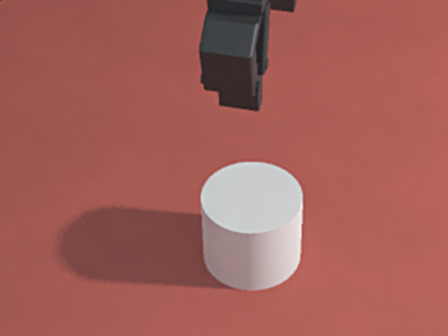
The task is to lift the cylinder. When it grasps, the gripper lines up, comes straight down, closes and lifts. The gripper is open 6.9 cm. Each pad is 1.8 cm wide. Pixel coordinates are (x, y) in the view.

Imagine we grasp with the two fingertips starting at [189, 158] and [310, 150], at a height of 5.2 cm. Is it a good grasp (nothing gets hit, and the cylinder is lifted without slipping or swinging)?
No
